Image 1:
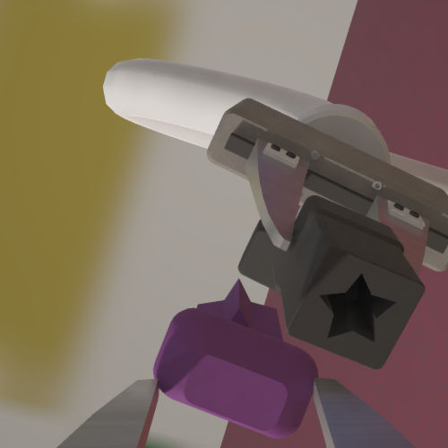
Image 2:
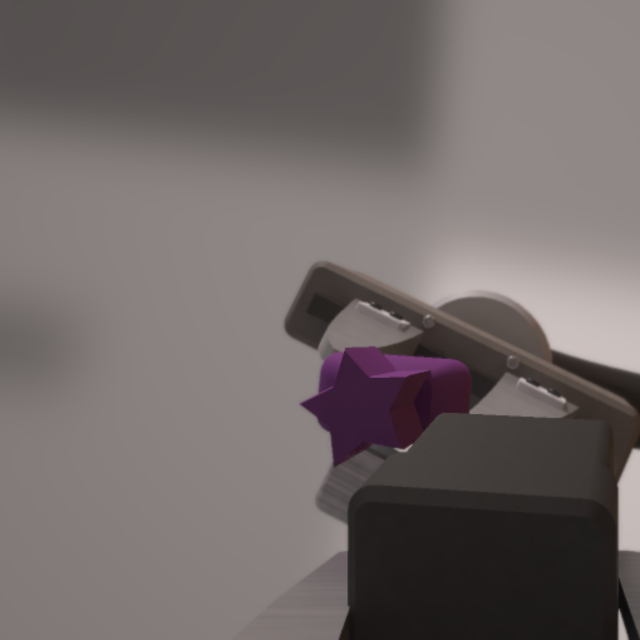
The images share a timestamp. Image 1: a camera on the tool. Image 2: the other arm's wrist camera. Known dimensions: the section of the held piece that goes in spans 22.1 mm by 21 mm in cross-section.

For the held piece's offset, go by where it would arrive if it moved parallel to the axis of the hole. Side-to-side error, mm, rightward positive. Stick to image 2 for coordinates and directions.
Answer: -31.8 mm
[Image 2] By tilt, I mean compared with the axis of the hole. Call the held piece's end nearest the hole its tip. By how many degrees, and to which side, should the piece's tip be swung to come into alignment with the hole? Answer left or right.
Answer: 5 degrees, left
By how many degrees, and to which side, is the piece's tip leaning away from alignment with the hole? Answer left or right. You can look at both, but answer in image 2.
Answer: 5 degrees, right
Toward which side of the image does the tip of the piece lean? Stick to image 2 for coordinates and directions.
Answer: Right
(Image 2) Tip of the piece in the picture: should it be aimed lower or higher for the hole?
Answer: lower
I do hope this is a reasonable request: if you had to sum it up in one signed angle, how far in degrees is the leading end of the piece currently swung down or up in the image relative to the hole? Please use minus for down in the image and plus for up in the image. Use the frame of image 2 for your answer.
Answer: +10°
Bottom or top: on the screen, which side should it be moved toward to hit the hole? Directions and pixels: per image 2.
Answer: bottom
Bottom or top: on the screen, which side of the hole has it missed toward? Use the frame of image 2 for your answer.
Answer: top
